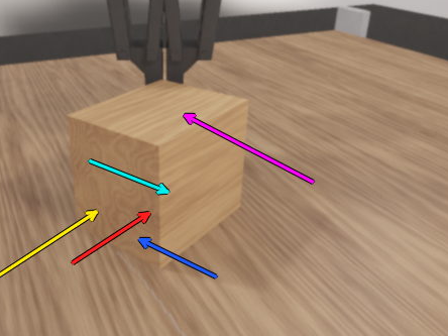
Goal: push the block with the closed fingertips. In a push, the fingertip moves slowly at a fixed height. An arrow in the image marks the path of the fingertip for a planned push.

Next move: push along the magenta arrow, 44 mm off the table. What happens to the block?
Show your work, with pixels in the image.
The push goes from (312, 181) to (185, 115).
In the image, it goes mostly left.
The center of mass is at (161, 164). Projected to the push's height, it's at (160, 134).
The push's line passes above the center of mass.
Pushing left, above the center of mass, turns it counterclockwise.
Answer: It slides, and turns counterclockwise by about 50° (seen from above).
